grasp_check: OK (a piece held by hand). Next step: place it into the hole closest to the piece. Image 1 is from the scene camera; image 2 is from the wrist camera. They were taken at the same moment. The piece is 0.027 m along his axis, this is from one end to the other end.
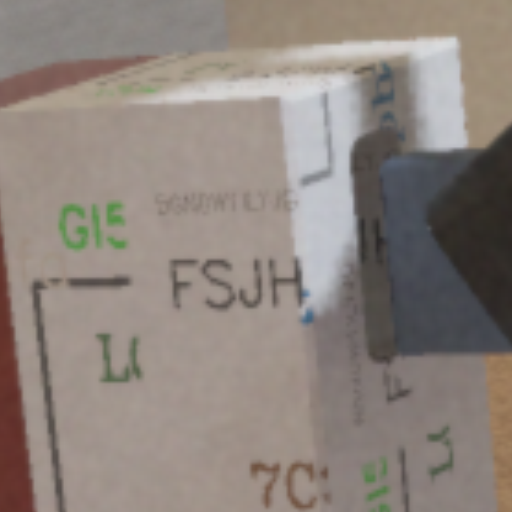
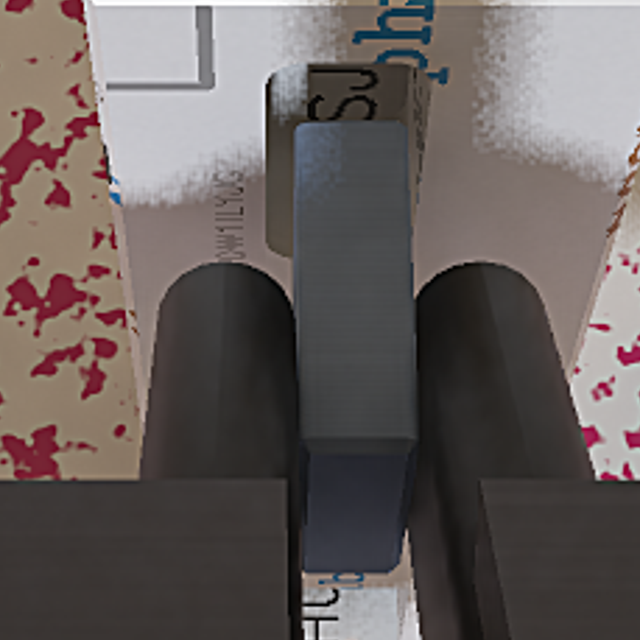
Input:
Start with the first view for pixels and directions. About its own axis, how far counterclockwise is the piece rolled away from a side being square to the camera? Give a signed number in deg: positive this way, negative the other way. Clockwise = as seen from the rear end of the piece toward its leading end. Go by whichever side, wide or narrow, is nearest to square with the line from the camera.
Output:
+10

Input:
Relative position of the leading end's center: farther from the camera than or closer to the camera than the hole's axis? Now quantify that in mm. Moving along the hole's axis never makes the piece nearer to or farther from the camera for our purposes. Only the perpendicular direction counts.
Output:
farther, 0.4 mm

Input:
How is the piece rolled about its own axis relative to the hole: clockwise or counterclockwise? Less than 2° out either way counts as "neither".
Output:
neither

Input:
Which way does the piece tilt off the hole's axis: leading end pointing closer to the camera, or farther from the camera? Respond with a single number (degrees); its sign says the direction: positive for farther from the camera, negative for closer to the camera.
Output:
0

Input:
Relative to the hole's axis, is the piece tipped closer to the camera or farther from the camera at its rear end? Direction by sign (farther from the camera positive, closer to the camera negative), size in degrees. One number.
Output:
0

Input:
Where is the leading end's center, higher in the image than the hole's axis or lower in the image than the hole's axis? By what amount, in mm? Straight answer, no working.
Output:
lower, 1.0 mm

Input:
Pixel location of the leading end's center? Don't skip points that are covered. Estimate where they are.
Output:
(400, 253)

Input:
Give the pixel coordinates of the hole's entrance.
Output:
(383, 245)

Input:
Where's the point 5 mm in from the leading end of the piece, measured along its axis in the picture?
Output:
(437, 252)

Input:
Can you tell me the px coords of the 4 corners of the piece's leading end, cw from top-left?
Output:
(379, 168), (406, 158), (422, 337), (395, 349)

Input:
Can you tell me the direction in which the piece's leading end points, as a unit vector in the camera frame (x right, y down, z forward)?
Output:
[-0.79, -0.12, 0.60]

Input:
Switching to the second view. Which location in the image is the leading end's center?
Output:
(346, 200)

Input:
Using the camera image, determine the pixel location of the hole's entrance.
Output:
(343, 169)

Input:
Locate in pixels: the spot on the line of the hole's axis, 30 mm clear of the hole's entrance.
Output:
(350, 524)

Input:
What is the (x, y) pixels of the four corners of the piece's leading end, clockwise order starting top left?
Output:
(306, 119), (396, 119), (381, 271), (301, 271)

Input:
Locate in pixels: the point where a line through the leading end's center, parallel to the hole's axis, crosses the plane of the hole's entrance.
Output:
(345, 176)

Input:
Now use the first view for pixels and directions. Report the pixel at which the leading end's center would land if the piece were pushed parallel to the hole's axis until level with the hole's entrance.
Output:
(385, 254)
